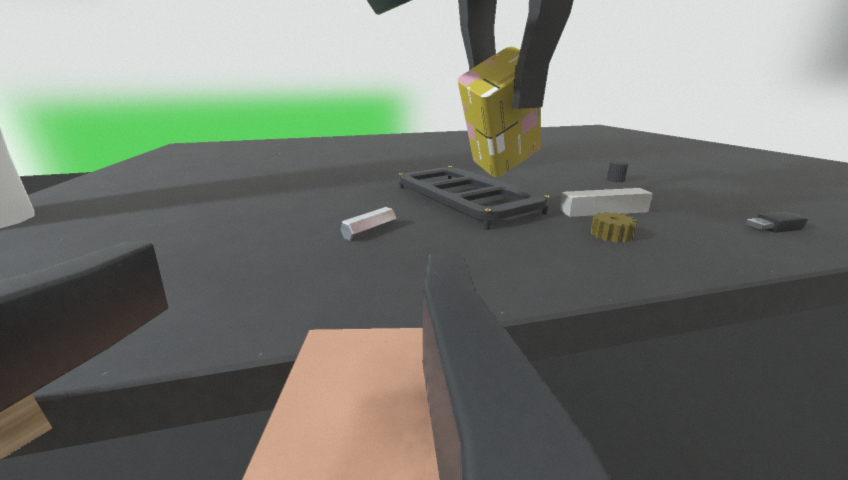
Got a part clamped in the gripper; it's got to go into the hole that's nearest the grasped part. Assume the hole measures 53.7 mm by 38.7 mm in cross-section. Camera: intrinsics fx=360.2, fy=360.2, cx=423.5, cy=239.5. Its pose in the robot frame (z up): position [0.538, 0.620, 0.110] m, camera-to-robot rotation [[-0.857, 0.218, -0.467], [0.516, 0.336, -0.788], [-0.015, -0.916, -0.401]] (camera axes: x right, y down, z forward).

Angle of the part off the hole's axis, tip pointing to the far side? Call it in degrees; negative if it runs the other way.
33
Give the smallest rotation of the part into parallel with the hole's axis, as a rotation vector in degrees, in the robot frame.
[19, -29, 0]
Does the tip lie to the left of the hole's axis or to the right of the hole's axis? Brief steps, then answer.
Tip at (506, 153), hole at (495, 195)
Gap along the axis ≈ 37.3 mm
Pushed straight in, it lands at (503, 194)
Its miss has a component of 7.3 px right
Scale that way ≈ 1.12 px/mm
Offset = 7.3 / 1.12 = 6.5 mm
Final answer: Right
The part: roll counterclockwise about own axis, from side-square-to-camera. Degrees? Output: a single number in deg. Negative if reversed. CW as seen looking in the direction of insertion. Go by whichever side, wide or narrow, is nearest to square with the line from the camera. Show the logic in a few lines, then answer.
Across its tip, its midline runs from (483, 168) to (528, 138)
Square to the camera, that would run from (477, 157) to (536, 148)
So it's rolled about 35° counterclockwise
Final answer: 35
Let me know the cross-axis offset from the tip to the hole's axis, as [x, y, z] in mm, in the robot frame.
[8.3, -0.7, 0.0]
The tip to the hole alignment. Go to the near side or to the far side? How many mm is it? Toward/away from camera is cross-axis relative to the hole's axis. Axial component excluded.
Unclear from this view: somewhere between 16.0 mm to the near side and 2.0 mm to the near side. I'd look again from closer, or from another side.
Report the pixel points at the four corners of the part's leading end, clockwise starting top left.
(471, 158), (515, 129), (542, 147), (496, 179)
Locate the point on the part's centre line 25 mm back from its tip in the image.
(504, 130)
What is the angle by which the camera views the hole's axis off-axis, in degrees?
74
